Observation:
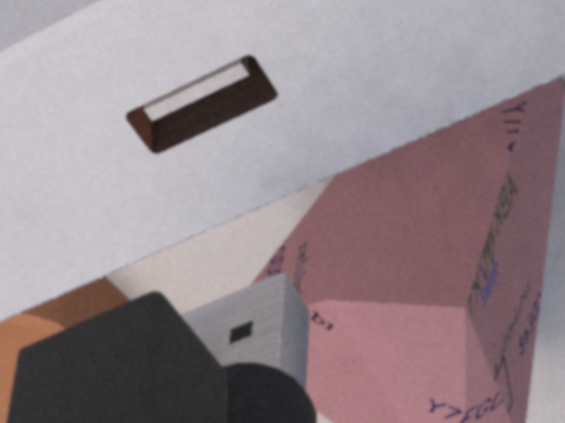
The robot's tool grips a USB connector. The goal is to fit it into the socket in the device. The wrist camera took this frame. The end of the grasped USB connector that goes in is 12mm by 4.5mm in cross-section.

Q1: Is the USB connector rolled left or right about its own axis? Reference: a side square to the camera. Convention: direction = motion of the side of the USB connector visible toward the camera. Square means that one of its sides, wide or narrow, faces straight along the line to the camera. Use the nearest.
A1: left
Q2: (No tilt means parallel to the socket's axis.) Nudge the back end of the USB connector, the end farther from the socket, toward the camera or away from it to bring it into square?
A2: Away from it
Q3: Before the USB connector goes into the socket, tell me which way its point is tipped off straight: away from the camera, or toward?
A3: Away
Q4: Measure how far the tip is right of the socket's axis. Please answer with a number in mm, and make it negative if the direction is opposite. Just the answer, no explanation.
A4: +2
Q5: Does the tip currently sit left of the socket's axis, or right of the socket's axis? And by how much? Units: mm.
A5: 2 mm right
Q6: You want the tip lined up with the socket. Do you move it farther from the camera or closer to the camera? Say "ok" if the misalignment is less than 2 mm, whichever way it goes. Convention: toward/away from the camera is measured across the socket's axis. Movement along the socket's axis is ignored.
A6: ok
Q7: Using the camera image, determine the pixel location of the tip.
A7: x=230, y=318
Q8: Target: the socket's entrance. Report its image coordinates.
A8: x=201, y=105
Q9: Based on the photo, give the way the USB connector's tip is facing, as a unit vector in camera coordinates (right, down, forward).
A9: [0.07, -0.73, 0.68]
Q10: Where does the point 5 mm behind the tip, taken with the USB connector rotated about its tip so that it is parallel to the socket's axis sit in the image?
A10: x=231, y=365
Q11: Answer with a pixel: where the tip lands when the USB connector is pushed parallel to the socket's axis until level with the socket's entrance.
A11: x=224, y=118
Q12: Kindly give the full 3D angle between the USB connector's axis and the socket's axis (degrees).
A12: 8
